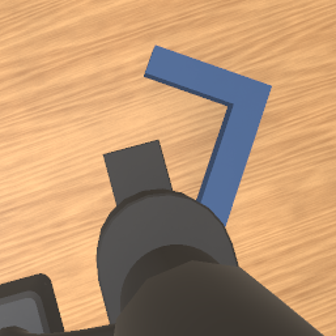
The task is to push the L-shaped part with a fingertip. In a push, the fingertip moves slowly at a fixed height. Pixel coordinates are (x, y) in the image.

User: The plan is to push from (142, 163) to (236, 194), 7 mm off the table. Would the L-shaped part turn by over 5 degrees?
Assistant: Yes

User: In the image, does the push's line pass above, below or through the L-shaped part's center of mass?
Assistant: Below it

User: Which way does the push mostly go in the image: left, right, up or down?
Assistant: right
